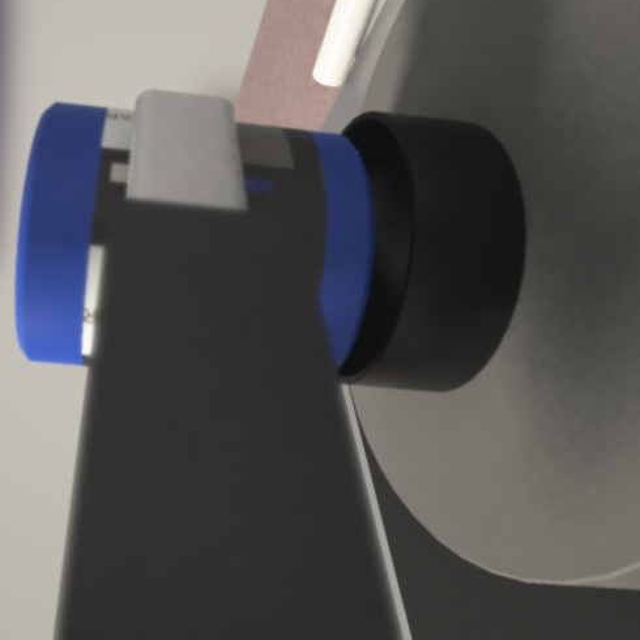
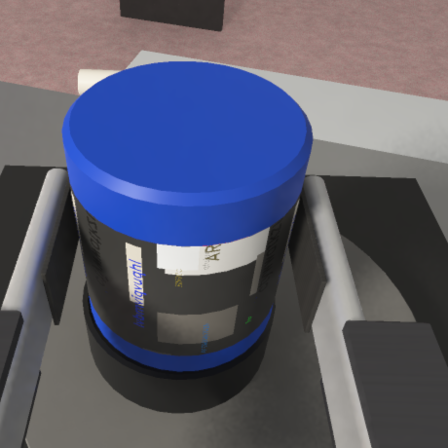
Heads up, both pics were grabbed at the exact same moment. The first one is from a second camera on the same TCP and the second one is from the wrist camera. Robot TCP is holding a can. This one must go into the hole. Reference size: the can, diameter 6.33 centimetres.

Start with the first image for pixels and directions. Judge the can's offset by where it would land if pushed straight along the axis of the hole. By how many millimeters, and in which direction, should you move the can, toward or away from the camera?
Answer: 5 mm away from the camera
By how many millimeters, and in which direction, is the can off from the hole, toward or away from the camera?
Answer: 5 mm toward the camera
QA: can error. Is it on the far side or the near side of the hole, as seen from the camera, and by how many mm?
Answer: Near side, 5 mm
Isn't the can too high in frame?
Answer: No
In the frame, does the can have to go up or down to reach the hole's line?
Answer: It has to go up in the frame.
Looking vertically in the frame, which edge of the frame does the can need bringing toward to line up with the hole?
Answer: The top edge
